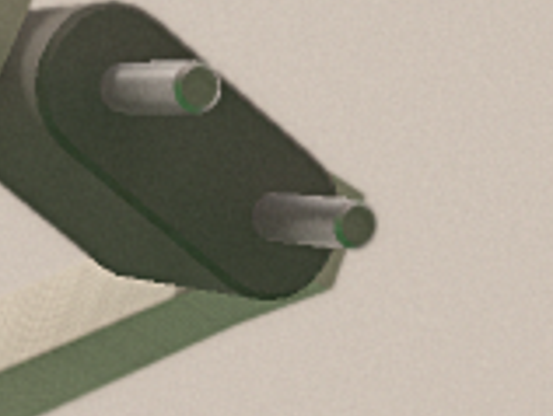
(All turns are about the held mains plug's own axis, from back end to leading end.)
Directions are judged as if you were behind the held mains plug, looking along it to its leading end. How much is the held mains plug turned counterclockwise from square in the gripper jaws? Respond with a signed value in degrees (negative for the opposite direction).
7.3
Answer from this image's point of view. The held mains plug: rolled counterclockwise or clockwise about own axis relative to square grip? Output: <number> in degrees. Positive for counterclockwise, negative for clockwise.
-7.3
